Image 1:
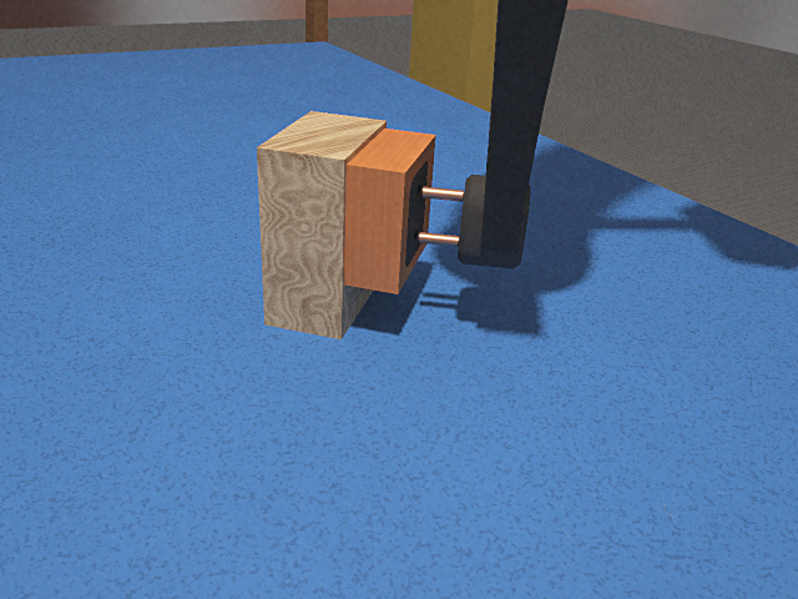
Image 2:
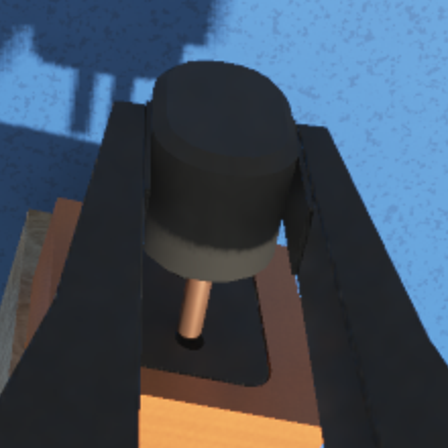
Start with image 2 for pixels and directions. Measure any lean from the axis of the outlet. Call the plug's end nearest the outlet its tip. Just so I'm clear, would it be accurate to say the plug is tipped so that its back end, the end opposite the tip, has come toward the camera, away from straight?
Yes

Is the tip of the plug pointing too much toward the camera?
No

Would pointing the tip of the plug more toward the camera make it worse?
No

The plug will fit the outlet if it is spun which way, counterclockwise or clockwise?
counterclockwise

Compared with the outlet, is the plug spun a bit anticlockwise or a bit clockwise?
clockwise

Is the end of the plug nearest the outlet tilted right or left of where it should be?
right

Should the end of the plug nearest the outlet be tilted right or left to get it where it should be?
left

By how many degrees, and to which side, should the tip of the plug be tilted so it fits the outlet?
8° to the left
